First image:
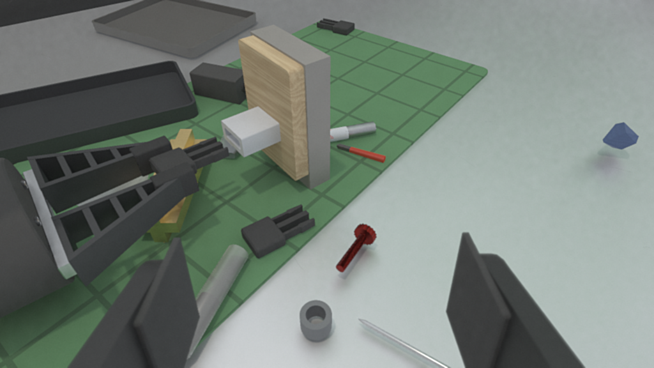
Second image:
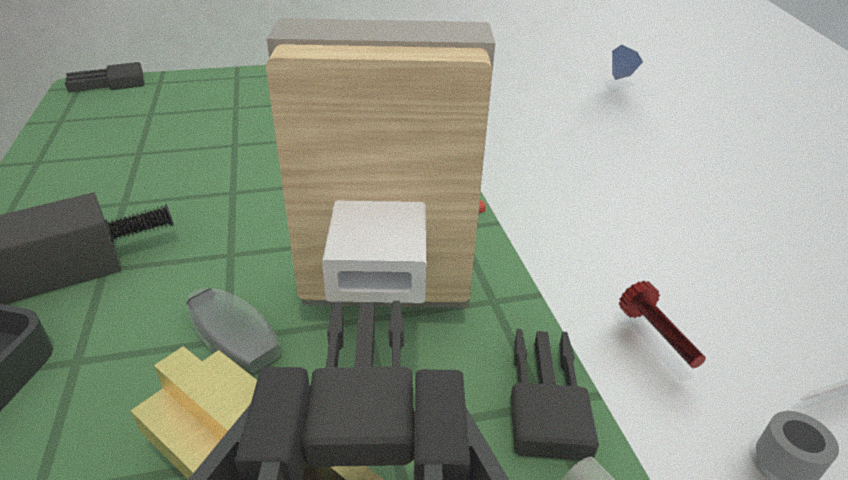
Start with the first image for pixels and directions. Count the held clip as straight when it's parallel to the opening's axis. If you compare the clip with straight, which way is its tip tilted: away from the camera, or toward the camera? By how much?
Away from the camera, 2 degrees
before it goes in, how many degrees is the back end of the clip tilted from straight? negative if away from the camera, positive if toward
+2°
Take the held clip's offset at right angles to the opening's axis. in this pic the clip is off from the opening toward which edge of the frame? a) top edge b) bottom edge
b
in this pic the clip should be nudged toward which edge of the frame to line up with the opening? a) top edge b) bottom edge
a
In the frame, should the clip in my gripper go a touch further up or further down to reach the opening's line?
up
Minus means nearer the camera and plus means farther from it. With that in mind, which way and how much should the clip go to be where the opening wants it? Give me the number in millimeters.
-3.4 mm
